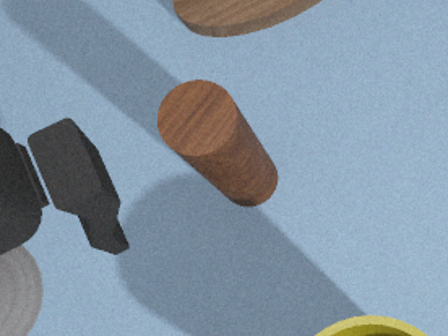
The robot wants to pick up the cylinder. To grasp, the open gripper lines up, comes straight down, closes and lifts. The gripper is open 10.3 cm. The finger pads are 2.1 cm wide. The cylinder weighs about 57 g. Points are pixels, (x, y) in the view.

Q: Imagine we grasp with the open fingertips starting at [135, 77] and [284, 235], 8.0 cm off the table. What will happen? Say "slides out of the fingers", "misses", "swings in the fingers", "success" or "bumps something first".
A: success
